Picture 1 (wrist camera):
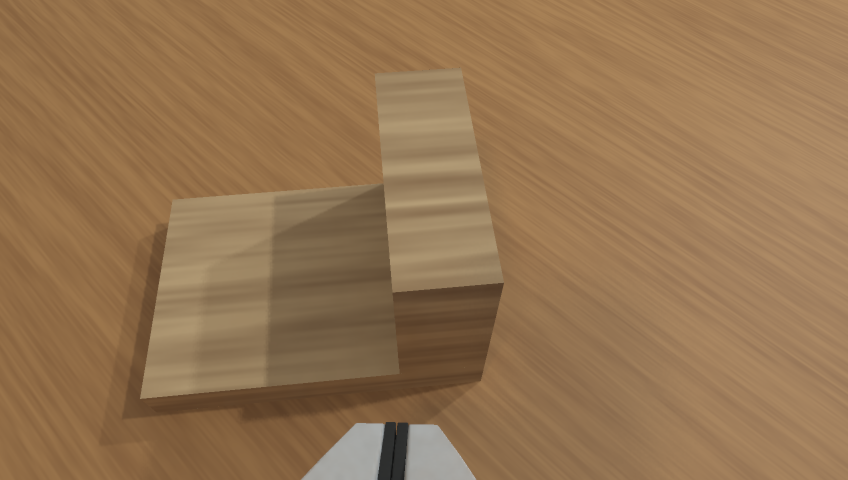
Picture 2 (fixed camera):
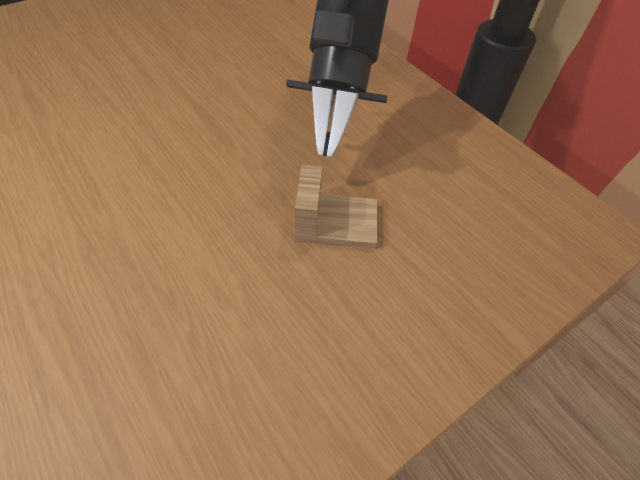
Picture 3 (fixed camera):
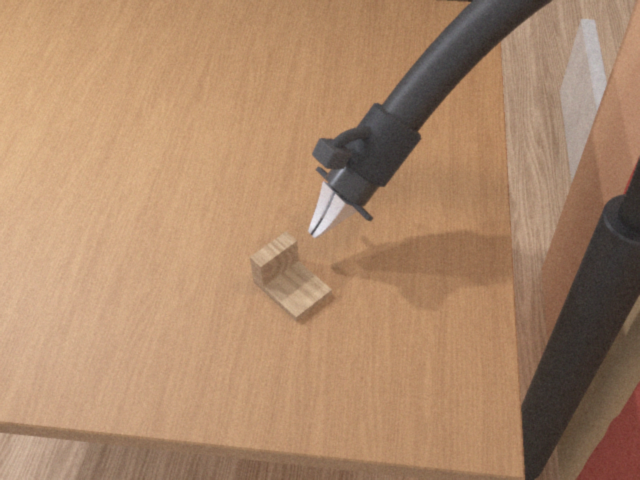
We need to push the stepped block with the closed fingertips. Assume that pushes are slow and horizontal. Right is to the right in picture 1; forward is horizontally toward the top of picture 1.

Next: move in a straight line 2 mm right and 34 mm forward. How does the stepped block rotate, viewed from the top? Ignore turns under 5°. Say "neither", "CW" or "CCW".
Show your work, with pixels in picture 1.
The push goes from [396, 436] to [411, 267].
In picture 1, it goes mostly up.
The center of mass is at [369, 255]. Projected to the push's height, it's at [361, 195].
The push's line passes right of the center of mass.
Pushing up, right of the center of mass, turns it counterclockwise.
Answer: CCW
